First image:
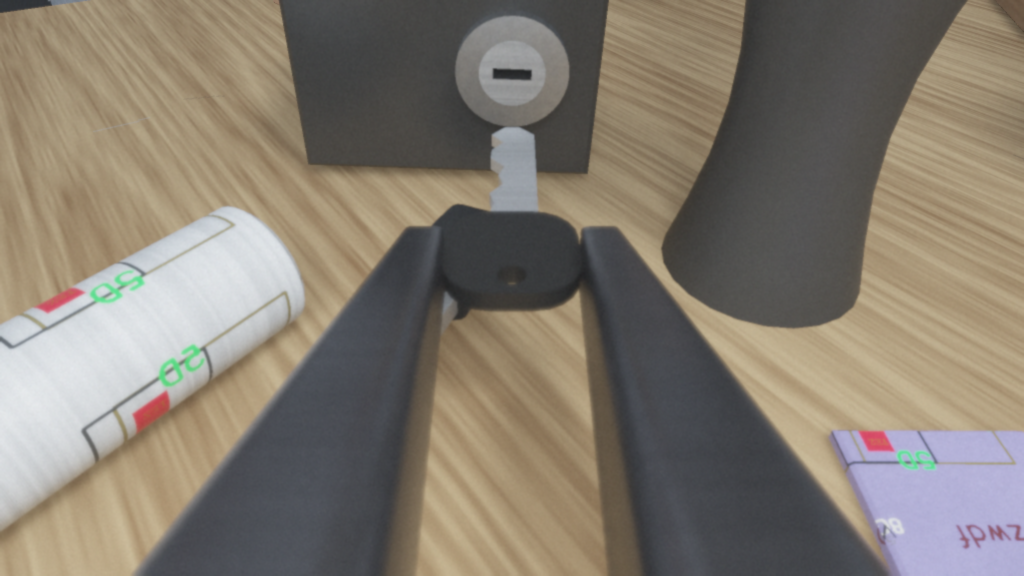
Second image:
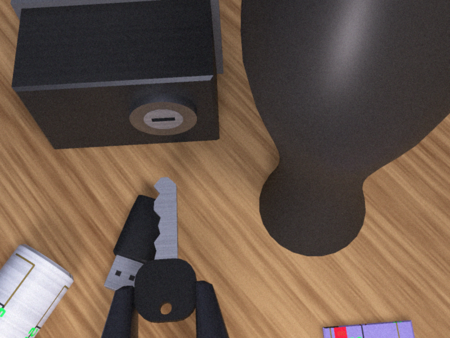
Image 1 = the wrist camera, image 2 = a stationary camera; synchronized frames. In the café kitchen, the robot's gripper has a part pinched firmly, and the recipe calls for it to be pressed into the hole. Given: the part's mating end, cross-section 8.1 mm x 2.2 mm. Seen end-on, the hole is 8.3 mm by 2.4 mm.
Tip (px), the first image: (512, 132)
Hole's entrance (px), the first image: (512, 74)
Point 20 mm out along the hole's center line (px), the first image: (511, 116)
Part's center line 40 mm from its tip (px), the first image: (512, 263)
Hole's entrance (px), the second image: (163, 119)
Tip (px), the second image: (164, 178)
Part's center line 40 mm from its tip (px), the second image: (166, 294)
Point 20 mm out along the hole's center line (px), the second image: (163, 170)
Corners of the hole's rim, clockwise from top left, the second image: (151, 118), (174, 117), (175, 120), (152, 121)
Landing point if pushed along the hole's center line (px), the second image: (164, 122)
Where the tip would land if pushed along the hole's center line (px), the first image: (512, 84)

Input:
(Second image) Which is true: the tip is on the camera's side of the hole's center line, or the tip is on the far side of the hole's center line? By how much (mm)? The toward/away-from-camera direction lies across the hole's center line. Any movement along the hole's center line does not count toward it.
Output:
Far side, 2 mm

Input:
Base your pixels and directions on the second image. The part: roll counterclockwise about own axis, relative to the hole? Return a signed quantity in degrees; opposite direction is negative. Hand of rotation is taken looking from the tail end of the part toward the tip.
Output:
+2
